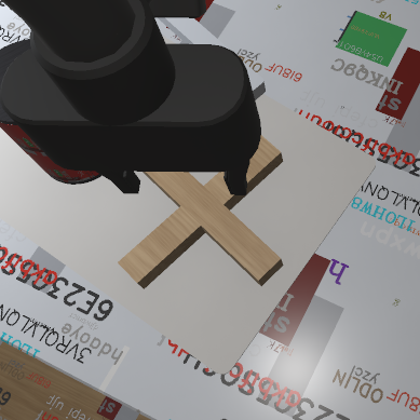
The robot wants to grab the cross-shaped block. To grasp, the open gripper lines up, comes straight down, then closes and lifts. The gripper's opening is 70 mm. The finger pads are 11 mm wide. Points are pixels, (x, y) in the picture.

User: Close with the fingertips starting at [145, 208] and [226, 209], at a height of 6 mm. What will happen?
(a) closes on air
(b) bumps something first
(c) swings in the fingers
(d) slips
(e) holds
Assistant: b
